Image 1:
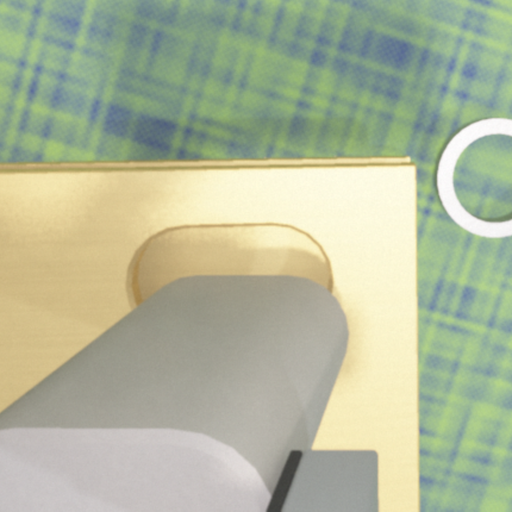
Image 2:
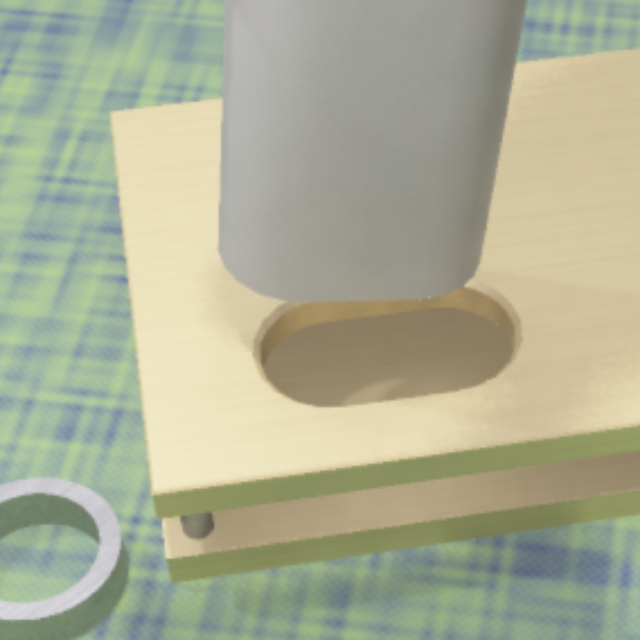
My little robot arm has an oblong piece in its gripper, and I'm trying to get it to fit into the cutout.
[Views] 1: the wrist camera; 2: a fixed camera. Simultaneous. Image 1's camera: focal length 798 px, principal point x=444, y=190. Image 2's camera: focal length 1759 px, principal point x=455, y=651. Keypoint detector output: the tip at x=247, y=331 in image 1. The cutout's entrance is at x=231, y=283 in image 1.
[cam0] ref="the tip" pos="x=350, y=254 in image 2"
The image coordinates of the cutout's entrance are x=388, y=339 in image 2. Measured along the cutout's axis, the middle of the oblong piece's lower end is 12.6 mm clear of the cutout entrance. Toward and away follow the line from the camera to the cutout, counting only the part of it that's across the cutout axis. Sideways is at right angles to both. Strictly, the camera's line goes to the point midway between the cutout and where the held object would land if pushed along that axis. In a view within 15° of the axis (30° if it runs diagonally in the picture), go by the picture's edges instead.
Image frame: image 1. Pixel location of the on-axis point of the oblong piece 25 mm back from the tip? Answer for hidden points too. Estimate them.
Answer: x=209, y=380
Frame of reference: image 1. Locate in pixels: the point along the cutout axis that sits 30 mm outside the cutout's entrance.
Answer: x=208, y=325
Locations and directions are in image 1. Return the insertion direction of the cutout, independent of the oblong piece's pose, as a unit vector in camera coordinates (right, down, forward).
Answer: [-0.13, -0.13, 0.98]
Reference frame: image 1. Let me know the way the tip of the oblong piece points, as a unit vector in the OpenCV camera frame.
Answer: [0.01, -0.16, 0.99]
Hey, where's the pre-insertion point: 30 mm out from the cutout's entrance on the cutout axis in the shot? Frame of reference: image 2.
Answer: x=380, y=190
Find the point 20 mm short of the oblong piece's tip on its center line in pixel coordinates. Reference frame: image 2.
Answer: x=361, y=146
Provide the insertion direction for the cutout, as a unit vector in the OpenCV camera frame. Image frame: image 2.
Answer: [0.00, 0.57, 0.82]
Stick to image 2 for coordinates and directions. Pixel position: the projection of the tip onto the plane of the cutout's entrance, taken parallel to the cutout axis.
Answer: x=354, y=313
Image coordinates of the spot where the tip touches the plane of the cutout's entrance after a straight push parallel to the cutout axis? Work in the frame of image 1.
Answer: x=253, y=313
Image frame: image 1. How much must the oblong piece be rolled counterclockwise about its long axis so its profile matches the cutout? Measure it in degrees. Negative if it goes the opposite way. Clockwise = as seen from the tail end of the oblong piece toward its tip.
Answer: 0
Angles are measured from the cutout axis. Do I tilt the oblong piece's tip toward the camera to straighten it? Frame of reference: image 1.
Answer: No.
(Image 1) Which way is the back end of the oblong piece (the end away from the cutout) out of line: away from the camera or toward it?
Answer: Away from the camera
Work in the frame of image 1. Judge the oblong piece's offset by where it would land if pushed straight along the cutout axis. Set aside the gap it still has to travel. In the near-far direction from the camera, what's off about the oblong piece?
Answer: It's too far from the camera.
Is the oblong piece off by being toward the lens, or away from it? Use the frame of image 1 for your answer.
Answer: Away from the lens, 4.1 mm.
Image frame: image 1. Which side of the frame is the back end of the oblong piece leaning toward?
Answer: Left
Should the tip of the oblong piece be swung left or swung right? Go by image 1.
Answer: It should be swung left.
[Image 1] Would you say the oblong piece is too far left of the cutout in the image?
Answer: No
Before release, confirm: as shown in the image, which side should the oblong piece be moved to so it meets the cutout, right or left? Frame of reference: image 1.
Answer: Left
